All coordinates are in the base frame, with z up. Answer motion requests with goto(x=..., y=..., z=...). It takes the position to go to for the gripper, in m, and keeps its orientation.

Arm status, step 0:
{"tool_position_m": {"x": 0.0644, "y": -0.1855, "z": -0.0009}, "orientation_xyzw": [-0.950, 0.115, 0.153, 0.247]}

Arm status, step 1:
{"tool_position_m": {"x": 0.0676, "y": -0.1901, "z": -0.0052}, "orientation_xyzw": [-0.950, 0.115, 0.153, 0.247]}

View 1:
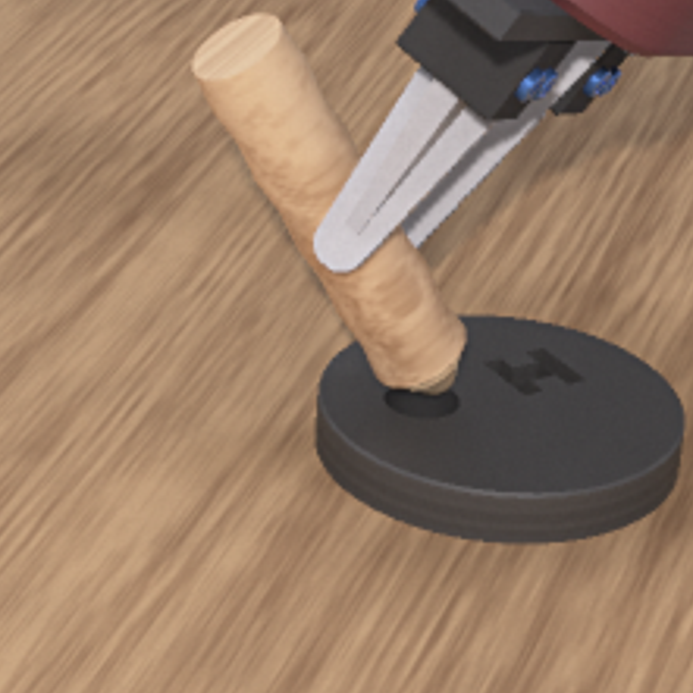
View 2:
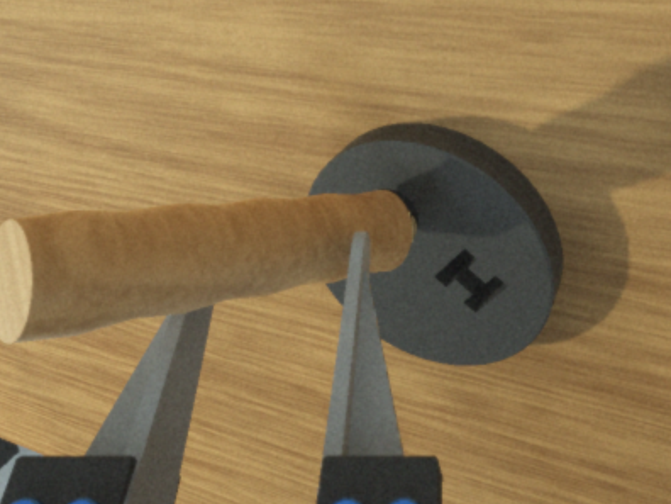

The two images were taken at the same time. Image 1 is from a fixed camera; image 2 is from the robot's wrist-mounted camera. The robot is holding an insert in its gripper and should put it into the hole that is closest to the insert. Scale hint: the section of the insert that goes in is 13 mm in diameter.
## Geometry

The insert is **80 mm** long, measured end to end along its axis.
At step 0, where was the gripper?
{"x": 0.0644, "y": -0.1855, "z": -0.0009}
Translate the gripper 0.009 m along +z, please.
goto(x=0.0676, y=-0.1901, z=0.0038)
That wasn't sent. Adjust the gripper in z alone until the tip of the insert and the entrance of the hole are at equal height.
goto(x=0.0676, y=-0.1901, z=-0.0070)
